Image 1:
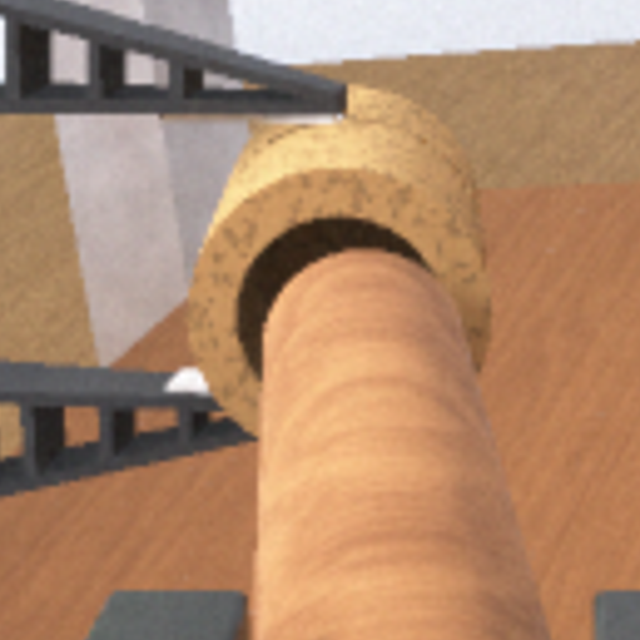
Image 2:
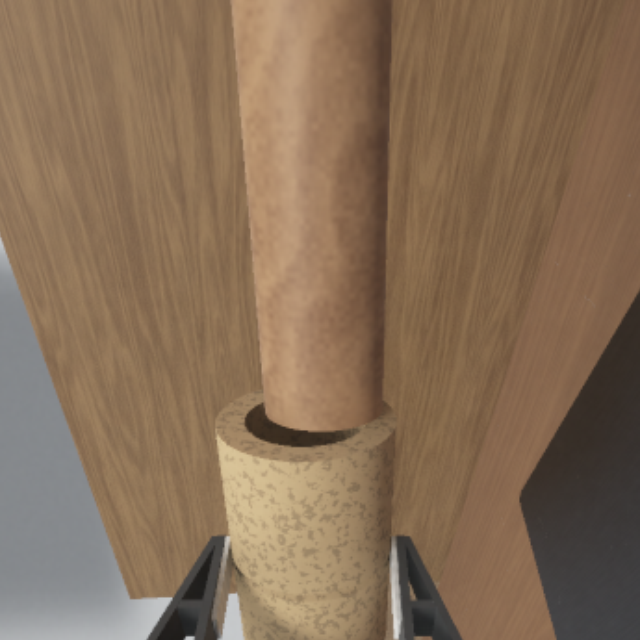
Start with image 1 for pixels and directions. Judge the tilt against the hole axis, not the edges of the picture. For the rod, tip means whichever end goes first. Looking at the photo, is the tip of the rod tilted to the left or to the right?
To the left.
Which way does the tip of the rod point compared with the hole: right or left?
Left
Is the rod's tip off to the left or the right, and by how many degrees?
The left, 3°
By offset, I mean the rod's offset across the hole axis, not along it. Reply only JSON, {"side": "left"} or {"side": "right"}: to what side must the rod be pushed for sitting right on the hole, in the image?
{"side": "left"}
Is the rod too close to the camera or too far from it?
Too far
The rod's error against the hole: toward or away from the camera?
Away
